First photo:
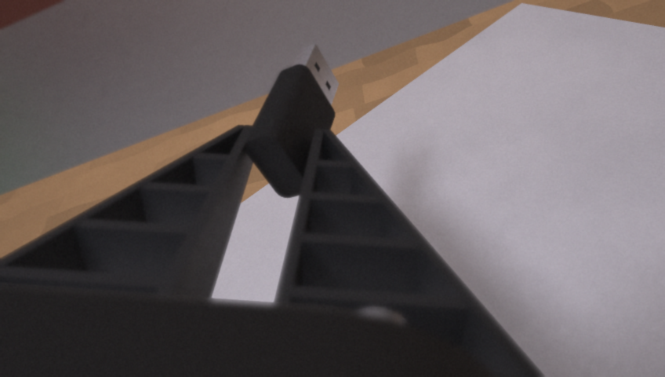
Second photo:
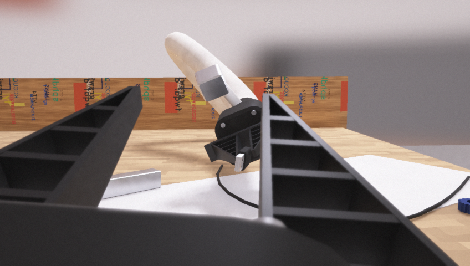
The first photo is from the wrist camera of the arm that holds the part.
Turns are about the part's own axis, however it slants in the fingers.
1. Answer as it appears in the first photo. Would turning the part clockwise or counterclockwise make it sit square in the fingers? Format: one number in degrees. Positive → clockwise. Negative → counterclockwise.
30
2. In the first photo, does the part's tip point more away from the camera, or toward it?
Away
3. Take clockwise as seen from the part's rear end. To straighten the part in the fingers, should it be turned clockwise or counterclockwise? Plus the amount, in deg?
30° clockwise
